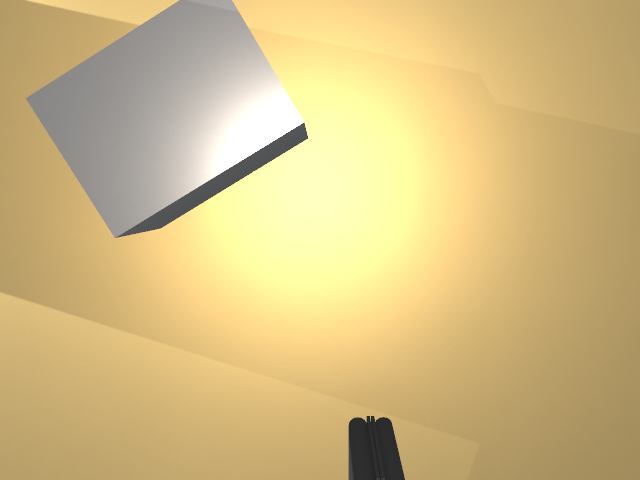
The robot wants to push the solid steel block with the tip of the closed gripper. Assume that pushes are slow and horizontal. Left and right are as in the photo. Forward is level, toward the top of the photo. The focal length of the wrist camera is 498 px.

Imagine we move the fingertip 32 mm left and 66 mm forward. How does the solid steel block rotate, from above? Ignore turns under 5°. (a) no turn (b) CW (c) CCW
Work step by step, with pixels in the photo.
The push goes from [369, 448] to [220, 144].
In the photo, it goes mostly up.
The center of mass is at [185, 120].
The push's line passes right of the center of mass.
Pushing up, right of the center of mass, turns it counterclockwise.
Answer: c

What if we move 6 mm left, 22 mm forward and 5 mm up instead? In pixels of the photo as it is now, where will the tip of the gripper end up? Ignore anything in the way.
[343, 356]
